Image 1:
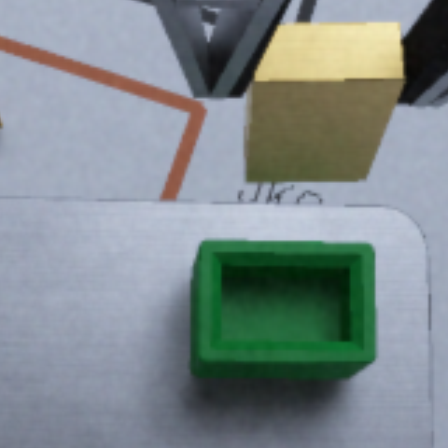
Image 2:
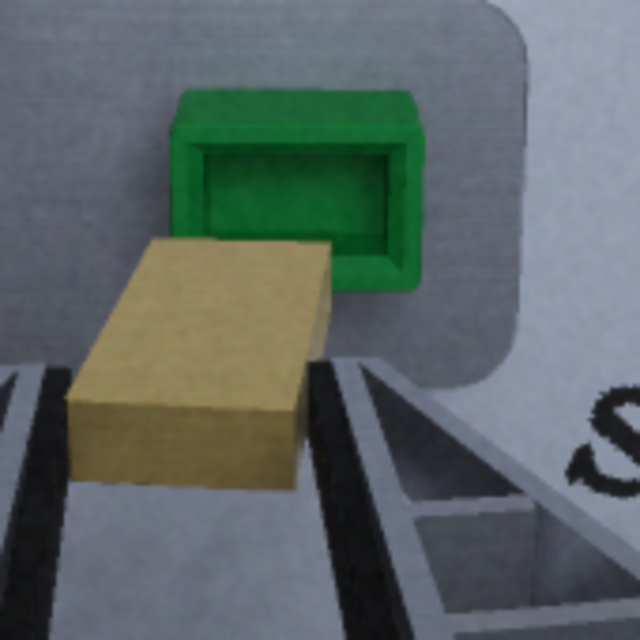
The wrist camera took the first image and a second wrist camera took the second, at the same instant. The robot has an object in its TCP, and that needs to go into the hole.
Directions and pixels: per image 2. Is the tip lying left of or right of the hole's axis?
Left
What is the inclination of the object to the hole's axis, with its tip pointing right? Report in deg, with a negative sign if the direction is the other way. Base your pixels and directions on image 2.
5
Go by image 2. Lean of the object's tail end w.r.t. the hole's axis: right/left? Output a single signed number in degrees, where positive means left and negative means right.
5
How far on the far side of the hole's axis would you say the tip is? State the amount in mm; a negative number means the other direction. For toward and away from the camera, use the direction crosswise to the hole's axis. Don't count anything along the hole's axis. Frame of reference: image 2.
-9.3
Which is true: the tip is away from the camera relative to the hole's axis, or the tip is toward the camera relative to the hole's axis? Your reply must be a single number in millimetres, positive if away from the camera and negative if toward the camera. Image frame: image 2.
-9.3
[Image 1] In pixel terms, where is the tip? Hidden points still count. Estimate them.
(304, 158)
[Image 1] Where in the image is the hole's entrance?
(288, 301)
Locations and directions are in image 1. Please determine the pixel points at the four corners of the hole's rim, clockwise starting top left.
(222, 262), (352, 264), (353, 339), (222, 338)
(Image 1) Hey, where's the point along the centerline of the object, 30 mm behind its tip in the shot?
(322, 75)
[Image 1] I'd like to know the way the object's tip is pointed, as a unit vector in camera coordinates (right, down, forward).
[0.16, 0.33, 0.93]
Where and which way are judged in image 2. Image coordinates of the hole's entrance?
(296, 210)
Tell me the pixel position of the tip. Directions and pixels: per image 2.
(242, 274)
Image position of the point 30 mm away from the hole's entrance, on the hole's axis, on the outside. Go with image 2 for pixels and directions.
(295, 296)
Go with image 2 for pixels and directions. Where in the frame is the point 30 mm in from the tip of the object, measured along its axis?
(193, 408)
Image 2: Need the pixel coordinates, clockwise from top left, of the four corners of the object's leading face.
(153, 237), (330, 241), (330, 310), (155, 305)
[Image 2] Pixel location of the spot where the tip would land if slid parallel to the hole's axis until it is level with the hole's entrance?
(256, 135)
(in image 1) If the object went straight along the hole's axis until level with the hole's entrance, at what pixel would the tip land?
(259, 247)
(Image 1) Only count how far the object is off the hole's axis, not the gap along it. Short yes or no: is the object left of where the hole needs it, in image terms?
Yes
